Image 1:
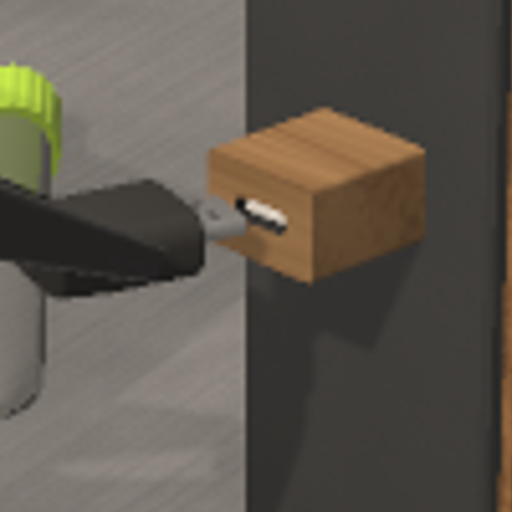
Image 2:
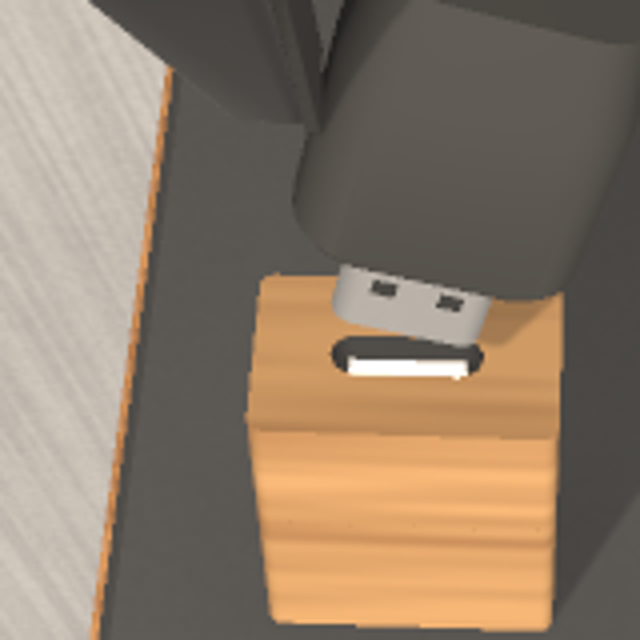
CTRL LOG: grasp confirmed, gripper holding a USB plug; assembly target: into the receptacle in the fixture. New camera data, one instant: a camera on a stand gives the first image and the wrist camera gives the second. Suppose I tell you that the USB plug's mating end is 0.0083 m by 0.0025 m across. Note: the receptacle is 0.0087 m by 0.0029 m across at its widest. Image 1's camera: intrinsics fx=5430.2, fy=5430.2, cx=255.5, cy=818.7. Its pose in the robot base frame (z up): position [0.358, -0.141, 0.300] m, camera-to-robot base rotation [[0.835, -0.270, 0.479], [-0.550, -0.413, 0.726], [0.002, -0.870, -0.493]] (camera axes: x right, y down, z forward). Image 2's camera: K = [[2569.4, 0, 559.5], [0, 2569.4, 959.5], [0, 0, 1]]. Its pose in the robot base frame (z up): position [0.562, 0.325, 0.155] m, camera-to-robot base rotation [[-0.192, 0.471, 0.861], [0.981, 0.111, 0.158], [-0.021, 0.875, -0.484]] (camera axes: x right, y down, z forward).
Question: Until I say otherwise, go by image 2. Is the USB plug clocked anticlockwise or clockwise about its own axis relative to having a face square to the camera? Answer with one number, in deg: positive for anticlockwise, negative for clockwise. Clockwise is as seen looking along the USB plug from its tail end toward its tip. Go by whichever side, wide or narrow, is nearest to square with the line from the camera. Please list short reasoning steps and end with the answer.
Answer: Across its tip, its midline runs from [330, 304] to [476, 335]
Square to the camera, that would run from [333, 293] to [474, 346]
So it's rolled about 11° anticlockwise
Final answer: 11
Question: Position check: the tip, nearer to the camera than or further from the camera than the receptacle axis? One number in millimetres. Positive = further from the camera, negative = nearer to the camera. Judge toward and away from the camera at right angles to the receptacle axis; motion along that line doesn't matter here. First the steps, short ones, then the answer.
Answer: Image 2: tip at [404, 320], receptacle at [407, 356]
Image 1: tip at [231, 214], receptacle at [260, 215]
Let g be the gap along the axis, d the offset away from image 2's camera, and s the offset to the right in image 2
s ≈ -0.1 mm
In image 2 it looks 1.9 mm out along the axis: 0.67 g + 0.74 d = 1.9
In image 1 it looks -1.3 mm across the axis (down is positive): 0.9 d - 0.44 s = -1.3
Solving: g = 4.5 mm, d = -1.5 mm
Final answer: -1.5
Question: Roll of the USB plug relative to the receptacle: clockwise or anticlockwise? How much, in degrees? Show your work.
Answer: Across its tip, its midline runs from [330, 304] to [476, 335]
Matched to the receptacle, that would run from [330, 304] to [476, 335]
So it's rolled about 0°
Final answer: 0°
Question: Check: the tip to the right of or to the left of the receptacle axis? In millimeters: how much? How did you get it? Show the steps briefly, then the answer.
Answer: Tip at [404, 320], receptacle at [407, 356]
Gap along the axis ≈ 4.5 mm
Pushed straight in, it lands at [406, 376]
Its miss has a component of 1.6 px to the left
Scale that way ≈ 17.75 px/mm
Offset = 1.6 / 17.75 = 0.1 mm
Final answer: Left, 0.1 mm
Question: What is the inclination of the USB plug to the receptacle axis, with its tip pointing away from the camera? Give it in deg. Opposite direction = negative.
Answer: 1
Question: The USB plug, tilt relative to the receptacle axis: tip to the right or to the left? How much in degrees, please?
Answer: Left, 15°
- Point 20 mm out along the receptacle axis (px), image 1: [129, 264]
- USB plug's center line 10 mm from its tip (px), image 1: [152, 231]
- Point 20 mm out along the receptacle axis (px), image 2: [396, 79]
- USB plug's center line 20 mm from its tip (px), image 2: [498, 42]
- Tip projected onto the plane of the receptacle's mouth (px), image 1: [260, 203]
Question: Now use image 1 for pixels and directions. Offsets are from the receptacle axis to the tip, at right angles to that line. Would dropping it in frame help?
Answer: Yes
